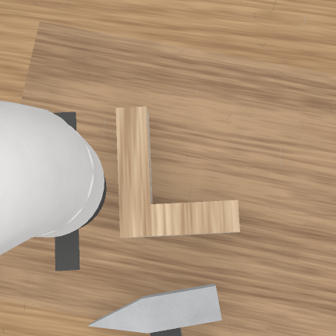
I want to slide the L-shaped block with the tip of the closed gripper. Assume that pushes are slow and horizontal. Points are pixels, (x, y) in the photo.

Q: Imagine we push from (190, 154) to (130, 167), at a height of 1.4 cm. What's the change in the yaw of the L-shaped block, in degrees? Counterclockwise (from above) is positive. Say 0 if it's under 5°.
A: 14
